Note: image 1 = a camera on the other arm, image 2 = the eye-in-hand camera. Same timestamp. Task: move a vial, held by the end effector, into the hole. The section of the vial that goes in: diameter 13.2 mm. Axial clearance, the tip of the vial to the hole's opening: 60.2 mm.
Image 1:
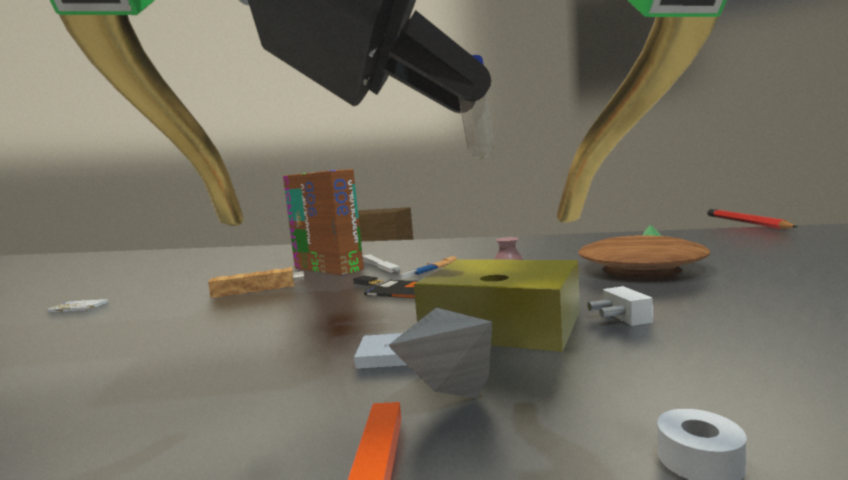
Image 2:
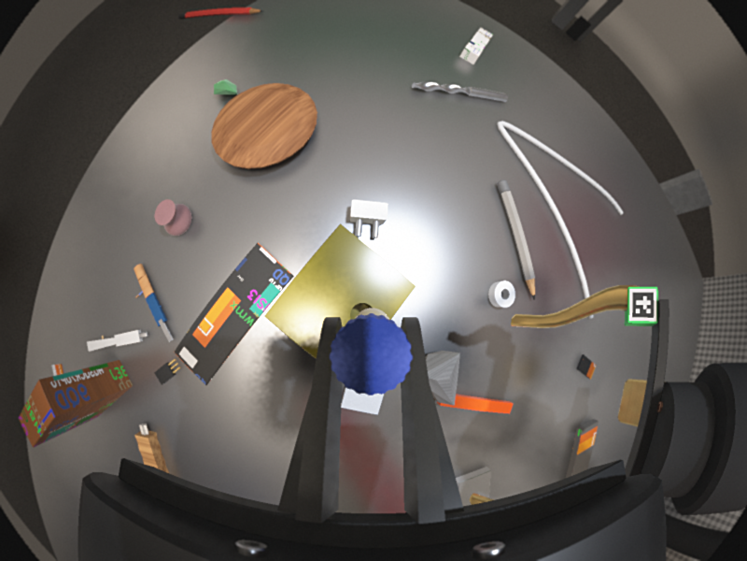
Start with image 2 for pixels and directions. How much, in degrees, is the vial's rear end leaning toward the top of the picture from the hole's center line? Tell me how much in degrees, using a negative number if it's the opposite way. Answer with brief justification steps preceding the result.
Tip at [372, 324]
30 mm back along its center line: [371, 340]
If it were straight, that would be at [388, 332]
The difference has a component of 7.2 px toward the bottom of the picture
At about 3.75 px/mm, that's 7.2 / 3.75 = 1.9 mm
Its rear end leans asin(1.9 / 30) = 4° that way, so its tip points toward the top of the picture
So: -4

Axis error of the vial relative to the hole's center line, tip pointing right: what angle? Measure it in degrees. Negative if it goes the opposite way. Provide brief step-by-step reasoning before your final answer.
Tip at [372, 324]
30 mm back along its center line: [371, 340]
If it were straight, that would be at [388, 332]
The difference has a component of 16.8 px left
At about 3.74 px/mm, that's 16.8 / 3.74 = 4.5 mm
Its rear end leans asin(4.5 / 30) = 9° that way, so its tip points right
So: 9
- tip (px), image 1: [482, 157]
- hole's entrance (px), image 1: [494, 278]
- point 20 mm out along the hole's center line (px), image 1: [491, 238]
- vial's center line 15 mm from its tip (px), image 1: [477, 127]
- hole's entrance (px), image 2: [362, 315]
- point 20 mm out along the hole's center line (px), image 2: [366, 316]
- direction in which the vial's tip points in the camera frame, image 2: [0.00, 0.02, 1.00]
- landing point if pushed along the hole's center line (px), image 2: [357, 316]
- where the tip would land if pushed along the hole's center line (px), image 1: [490, 277]

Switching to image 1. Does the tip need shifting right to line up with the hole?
yes

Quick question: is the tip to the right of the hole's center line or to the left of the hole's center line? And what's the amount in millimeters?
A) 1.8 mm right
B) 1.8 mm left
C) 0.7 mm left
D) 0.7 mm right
B
